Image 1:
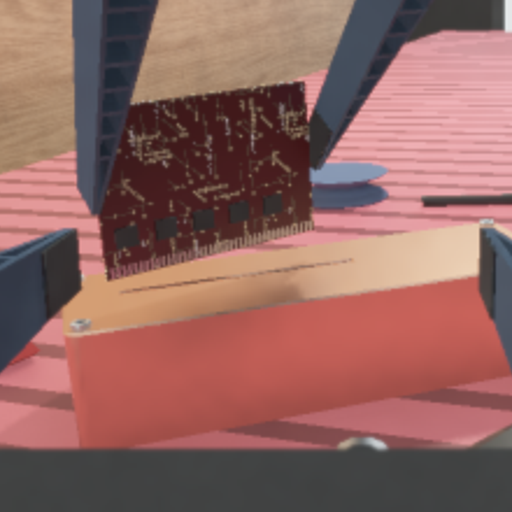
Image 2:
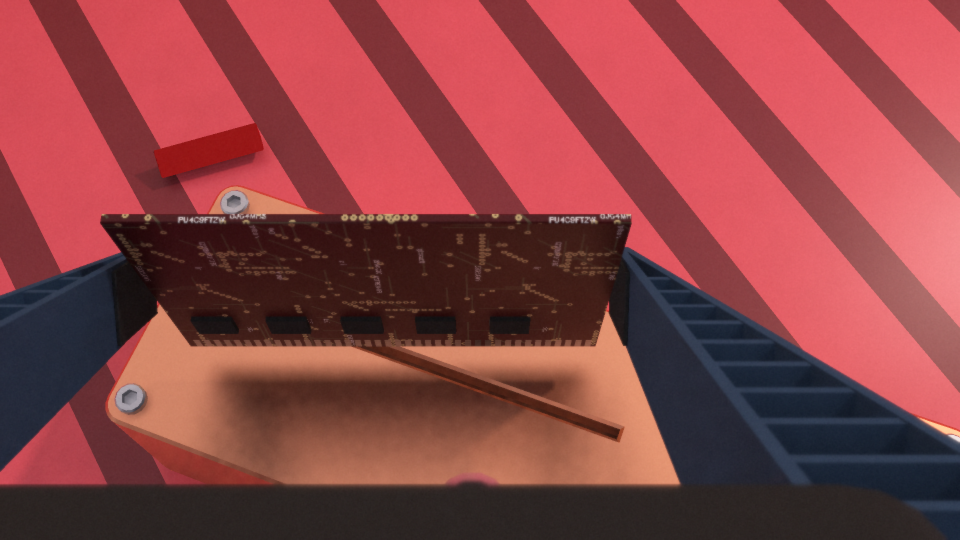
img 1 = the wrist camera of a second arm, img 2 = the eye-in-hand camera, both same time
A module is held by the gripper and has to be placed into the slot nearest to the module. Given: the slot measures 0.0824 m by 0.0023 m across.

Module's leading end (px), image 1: (217, 253)
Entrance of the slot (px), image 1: (240, 275)
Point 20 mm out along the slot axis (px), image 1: (235, 221)
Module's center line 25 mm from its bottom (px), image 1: (211, 183)
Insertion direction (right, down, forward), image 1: [0.04, 0.96, 0.29]
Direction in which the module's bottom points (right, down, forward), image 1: [0.04, 0.96, 0.29]
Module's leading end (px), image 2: (393, 343)
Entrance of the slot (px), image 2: (431, 366)
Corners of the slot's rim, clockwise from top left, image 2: (261, 300), (614, 426), (611, 436), (257, 309)
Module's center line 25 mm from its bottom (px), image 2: (382, 295)
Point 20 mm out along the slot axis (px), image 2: (427, 332)
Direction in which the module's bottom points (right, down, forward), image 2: [0.00, 0.41, 0.91]
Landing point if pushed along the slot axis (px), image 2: (396, 358)
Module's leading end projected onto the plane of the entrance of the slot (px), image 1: (219, 279)
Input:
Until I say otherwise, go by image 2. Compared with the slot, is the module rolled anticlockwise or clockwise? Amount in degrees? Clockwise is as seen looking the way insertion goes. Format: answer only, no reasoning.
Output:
20.5 deg anticlockwise
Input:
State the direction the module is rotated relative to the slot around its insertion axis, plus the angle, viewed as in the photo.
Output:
counterclockwise, 20.5°
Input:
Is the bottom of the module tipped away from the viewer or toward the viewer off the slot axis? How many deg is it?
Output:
0.0 deg
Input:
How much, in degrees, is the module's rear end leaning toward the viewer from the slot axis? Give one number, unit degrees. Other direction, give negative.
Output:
0.0
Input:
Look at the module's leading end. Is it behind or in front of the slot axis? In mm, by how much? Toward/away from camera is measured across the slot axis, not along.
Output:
3.1 mm behind
